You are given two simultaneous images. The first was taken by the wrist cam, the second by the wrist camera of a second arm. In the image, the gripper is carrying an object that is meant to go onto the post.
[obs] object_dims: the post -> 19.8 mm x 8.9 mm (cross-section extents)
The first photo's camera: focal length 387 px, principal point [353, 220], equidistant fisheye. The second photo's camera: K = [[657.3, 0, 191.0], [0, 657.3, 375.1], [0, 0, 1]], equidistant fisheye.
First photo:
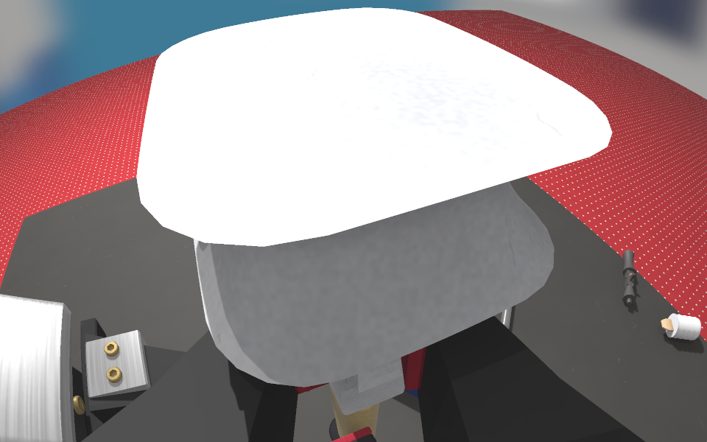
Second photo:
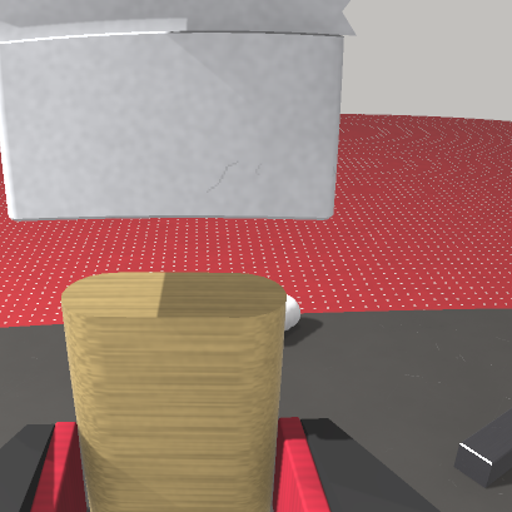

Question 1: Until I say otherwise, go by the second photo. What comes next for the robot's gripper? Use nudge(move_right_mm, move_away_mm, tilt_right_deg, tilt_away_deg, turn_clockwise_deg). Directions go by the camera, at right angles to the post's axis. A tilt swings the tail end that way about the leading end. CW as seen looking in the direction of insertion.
nudge(-0.3, -0.2, 0, 0, 0)

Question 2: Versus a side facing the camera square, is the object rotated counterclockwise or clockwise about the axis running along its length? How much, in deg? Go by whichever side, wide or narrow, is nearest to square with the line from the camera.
Clockwise, 4°

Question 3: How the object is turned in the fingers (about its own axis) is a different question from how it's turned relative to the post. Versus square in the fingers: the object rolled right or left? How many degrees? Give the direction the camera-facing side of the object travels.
Right, 22°

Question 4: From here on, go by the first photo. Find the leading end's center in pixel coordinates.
[352, 356]

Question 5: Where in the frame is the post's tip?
[351, 373]

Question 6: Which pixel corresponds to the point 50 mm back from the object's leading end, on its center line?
[344, 152]

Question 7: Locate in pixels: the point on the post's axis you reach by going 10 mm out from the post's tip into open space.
[350, 353]

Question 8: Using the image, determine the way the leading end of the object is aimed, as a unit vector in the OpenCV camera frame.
[0.02, 0.73, 0.68]

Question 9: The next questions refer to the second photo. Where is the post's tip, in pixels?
[173, 293]

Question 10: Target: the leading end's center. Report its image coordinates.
[173, 192]

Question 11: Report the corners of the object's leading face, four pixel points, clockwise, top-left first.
[47, 173], [311, 172], [335, 222], [6, 223]

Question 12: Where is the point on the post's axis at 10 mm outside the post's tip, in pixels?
[169, 182]

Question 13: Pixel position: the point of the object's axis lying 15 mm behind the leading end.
[169, 7]

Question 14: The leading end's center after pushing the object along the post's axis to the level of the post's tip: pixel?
[176, 292]

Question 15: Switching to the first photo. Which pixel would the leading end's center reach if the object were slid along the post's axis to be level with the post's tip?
[352, 373]
